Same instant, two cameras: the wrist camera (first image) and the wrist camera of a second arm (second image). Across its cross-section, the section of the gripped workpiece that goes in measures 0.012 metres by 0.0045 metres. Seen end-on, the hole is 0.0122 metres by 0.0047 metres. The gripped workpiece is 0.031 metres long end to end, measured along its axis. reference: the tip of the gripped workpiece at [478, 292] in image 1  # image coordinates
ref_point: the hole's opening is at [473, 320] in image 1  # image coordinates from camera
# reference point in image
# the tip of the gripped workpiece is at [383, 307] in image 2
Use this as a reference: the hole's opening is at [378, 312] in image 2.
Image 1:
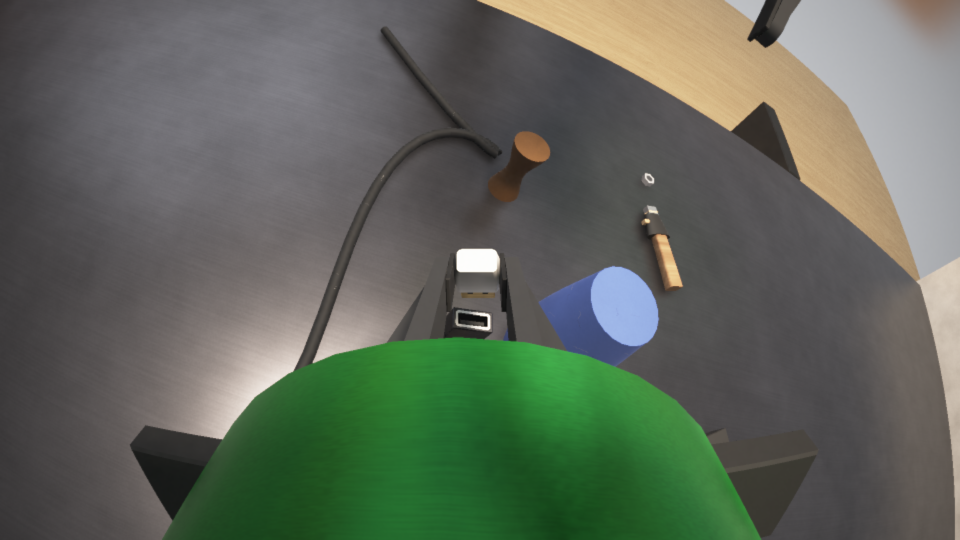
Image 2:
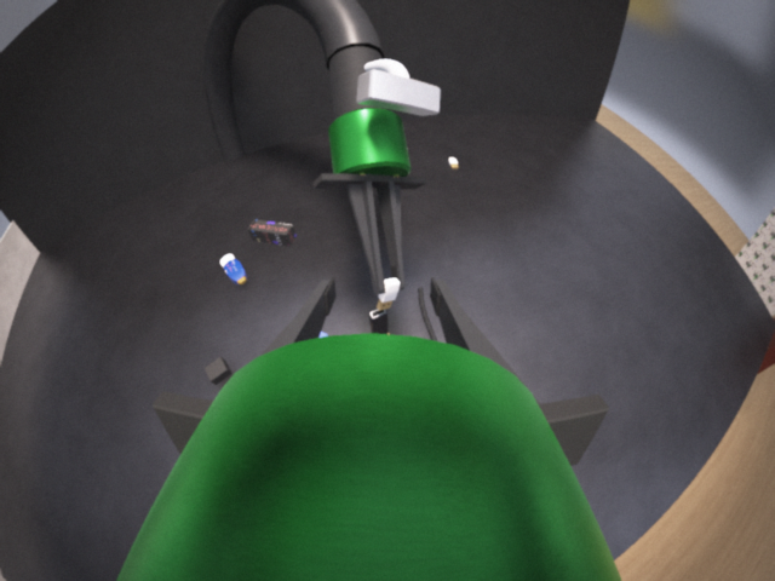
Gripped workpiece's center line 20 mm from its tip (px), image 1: [477, 272]
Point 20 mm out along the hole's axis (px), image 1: [492, 301]
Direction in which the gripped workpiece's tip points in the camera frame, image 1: [0.00, 0.35, 0.94]
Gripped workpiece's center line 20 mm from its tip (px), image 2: [389, 291]
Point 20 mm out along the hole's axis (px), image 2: [377, 301]
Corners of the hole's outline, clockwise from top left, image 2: [371, 313], [382, 308], [385, 311], [373, 317]
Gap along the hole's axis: 14.1 mm
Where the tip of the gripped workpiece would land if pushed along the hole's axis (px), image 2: [383, 315]
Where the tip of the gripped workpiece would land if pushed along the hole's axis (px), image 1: [465, 306]
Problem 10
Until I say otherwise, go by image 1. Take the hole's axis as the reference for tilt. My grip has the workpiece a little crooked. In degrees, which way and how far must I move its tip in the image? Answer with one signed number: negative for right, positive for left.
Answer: 21°
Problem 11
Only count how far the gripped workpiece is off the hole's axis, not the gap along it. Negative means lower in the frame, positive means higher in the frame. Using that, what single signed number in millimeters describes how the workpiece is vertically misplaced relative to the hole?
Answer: +5.4 mm
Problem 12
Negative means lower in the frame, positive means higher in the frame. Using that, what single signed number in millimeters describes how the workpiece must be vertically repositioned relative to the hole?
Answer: -5.4 mm
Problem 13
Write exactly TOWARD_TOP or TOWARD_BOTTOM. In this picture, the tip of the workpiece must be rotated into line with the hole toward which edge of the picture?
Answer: TOWARD_BOTTOM
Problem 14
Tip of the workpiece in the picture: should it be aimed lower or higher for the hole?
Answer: lower
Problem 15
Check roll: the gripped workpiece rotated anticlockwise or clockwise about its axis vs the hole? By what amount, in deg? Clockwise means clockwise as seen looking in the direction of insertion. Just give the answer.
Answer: 1° anticlockwise
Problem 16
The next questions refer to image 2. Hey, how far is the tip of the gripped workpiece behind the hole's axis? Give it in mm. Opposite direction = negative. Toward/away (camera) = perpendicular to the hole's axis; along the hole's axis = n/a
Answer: -3.7
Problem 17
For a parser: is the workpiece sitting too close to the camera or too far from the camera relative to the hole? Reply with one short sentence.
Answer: It is too close to the camera.
